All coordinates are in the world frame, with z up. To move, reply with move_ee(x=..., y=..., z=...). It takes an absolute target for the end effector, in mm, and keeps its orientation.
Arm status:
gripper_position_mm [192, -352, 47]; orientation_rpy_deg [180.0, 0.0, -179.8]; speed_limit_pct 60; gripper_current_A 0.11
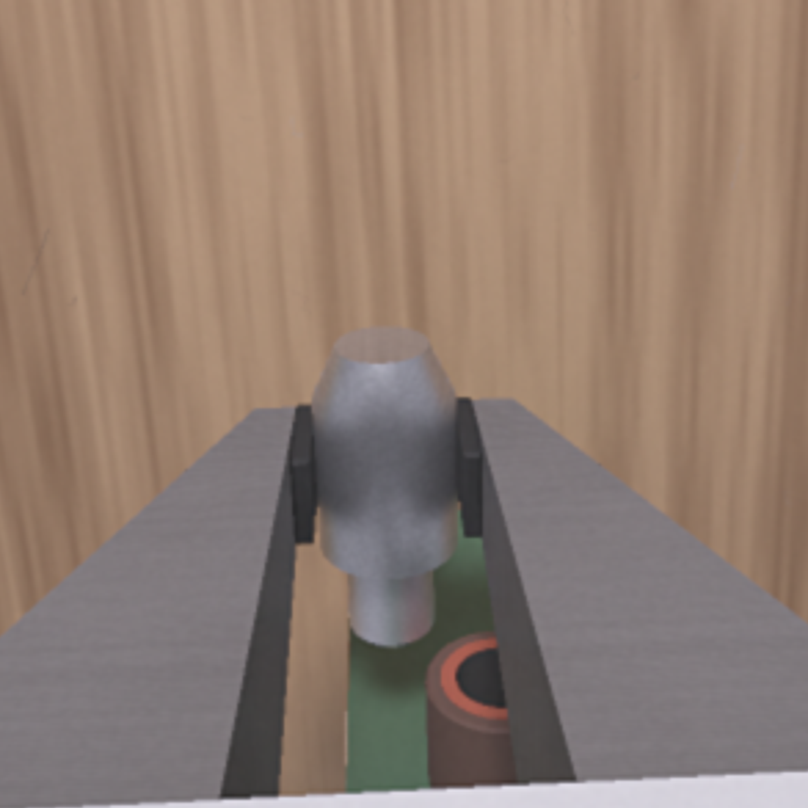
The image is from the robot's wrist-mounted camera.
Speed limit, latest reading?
60%
